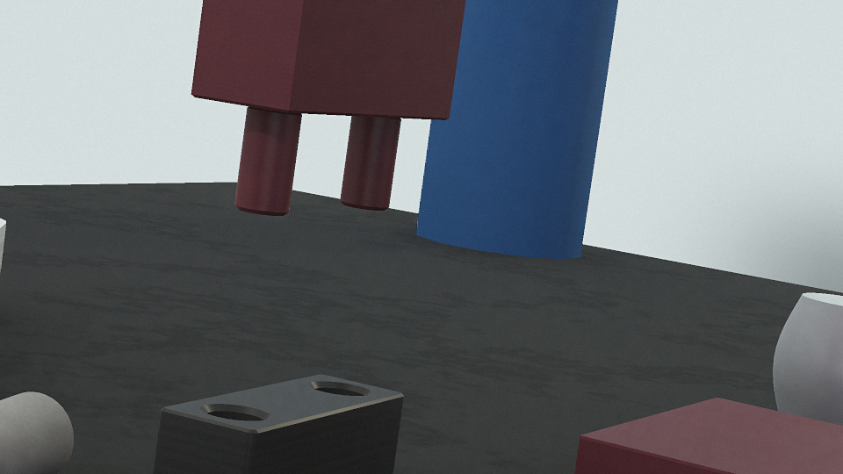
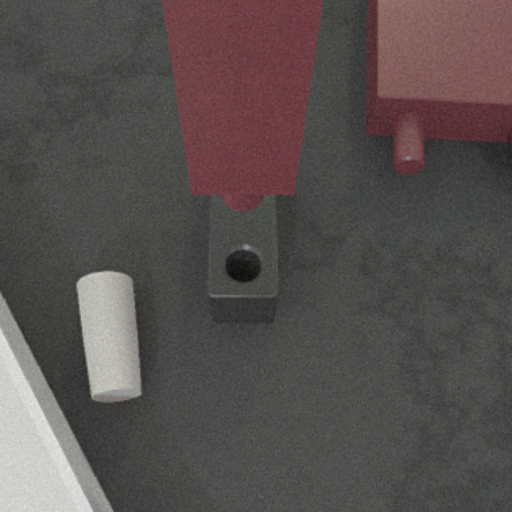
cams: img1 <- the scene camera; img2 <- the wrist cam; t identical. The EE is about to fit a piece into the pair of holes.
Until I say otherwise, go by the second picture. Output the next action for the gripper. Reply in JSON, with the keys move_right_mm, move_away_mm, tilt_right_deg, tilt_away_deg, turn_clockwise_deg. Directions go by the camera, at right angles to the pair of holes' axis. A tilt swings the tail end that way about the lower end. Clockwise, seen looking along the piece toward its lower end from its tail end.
{"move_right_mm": 0.1, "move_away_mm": -0.1, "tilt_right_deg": 0, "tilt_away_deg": 0, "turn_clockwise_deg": 0}
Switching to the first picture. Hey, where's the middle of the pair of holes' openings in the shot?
(290, 399)
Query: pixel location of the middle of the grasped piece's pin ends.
(315, 209)
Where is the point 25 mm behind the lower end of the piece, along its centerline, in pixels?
(337, 42)
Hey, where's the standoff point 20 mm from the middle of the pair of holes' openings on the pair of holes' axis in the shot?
(307, 269)
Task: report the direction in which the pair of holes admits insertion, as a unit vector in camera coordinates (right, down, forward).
[-0.14, 0.98, 0.11]
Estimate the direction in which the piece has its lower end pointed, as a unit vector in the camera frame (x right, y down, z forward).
[-0.14, 0.98, 0.11]
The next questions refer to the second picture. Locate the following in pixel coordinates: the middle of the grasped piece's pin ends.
(242, 121)
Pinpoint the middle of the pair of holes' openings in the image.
(243, 203)
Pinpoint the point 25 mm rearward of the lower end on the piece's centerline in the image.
(242, 8)
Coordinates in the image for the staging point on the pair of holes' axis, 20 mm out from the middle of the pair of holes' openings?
(243, 151)
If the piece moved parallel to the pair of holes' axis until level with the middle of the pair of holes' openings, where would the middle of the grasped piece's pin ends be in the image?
(242, 203)
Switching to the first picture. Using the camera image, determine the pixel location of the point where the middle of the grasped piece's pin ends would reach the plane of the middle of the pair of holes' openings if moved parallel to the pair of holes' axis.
(289, 399)
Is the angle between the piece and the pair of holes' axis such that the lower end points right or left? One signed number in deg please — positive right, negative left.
0
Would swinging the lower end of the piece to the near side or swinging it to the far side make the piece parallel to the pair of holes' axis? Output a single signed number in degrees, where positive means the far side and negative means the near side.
0
